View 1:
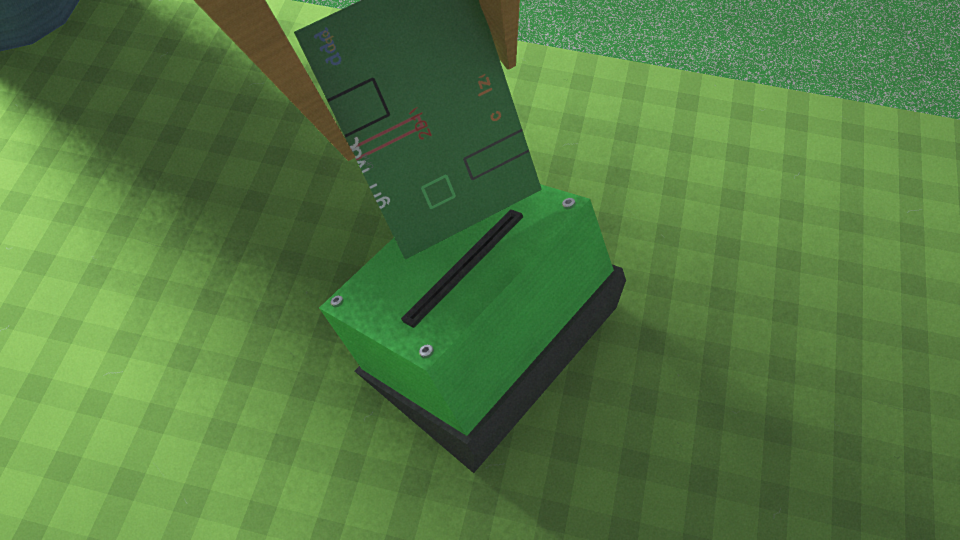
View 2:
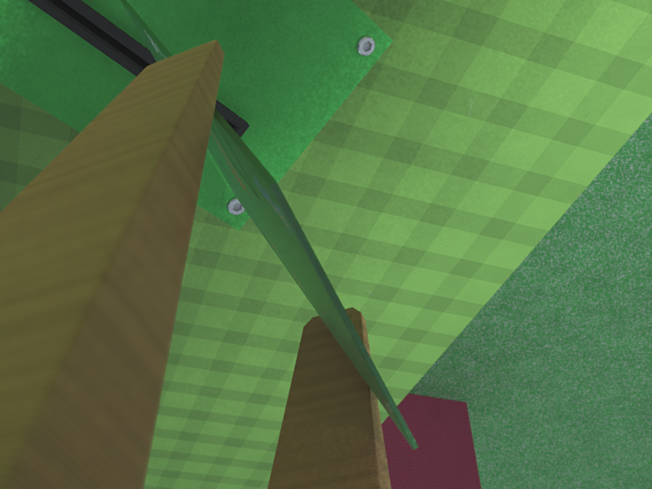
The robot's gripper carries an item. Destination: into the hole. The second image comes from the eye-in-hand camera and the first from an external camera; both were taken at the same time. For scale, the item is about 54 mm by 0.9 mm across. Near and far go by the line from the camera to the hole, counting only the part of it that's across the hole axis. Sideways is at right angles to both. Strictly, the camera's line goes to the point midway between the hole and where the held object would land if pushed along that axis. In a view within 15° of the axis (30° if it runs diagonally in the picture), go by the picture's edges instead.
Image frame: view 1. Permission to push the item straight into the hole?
No. Swing the item's rear end 3° left and 2° toward the camera, pivoting on its tip. Roll it 23° counterclockwise, as seen from its rear end. Move the item 9.5 mm left and 4.3 mm toward the camera. Then push it straight in.
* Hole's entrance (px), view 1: (463, 264)
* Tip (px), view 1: (473, 224)
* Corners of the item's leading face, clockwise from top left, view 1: (408, 257), (537, 190), (538, 191), (408, 258)
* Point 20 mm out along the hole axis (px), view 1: (442, 223)
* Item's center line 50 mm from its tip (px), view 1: (424, 100)
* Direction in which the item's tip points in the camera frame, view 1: [0.31, 0.73, 0.61]
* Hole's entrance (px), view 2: (142, 63)
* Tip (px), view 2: (186, 108)
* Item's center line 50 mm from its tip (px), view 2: (263, 212)
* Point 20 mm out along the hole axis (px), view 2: (157, 91)
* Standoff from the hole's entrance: 10.7 mm
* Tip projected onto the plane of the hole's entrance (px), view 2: (176, 93)
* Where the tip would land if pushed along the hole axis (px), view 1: (484, 246)
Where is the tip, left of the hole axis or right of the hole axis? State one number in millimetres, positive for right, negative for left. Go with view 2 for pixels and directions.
3.2
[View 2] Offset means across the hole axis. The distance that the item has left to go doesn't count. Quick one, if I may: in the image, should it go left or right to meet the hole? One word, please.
left
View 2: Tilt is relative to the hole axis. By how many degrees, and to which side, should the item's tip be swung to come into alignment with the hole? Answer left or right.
2 degrees, right
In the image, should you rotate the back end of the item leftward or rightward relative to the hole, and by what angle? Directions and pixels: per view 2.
Leftward, 2°
